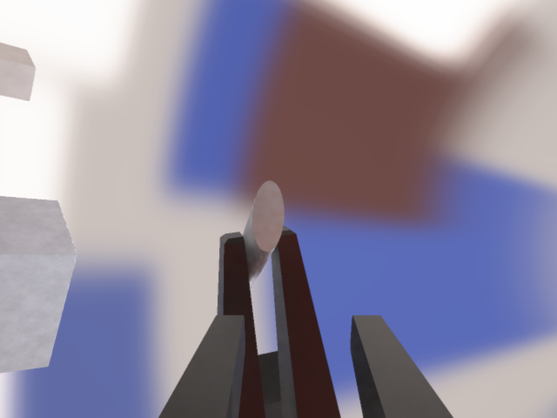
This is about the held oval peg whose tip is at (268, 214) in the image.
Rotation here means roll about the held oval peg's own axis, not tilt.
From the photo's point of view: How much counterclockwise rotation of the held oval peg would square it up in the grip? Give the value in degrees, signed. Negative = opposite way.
15
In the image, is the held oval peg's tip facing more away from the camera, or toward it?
toward
